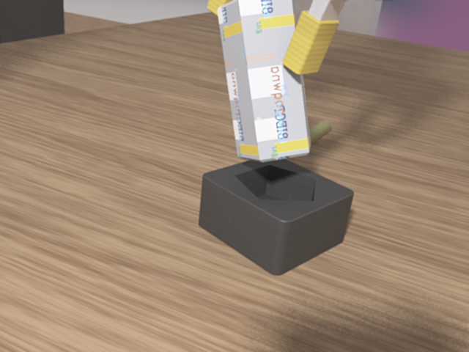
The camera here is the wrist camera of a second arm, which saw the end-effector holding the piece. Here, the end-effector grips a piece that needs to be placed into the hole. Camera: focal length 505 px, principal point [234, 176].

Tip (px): [277, 154]
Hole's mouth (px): [278, 183]
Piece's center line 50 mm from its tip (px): [263, 41]
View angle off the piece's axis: 81 degrees
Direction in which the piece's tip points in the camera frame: [0.14, 0.97, 0.18]
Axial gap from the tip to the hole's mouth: 12 mm
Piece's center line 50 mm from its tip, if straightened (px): [294, 42]
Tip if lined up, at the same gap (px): [282, 158]
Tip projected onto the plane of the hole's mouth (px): [273, 178]
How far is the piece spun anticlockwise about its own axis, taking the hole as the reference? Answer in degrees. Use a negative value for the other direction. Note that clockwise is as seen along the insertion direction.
0
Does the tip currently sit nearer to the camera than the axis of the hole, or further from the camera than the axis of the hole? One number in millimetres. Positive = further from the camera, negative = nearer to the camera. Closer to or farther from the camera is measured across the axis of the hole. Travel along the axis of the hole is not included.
4
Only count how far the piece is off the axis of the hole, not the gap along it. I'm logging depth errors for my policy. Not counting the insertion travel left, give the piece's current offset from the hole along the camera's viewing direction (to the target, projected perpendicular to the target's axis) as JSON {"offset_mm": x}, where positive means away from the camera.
{"offset_mm": 4}
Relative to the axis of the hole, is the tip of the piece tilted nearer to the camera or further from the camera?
Nearer
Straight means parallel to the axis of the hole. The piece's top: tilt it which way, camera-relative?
Toward the camera.
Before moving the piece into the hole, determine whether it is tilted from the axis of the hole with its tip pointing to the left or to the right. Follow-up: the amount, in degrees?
Right, 16 degrees
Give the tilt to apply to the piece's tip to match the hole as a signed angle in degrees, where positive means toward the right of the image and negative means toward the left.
-16°
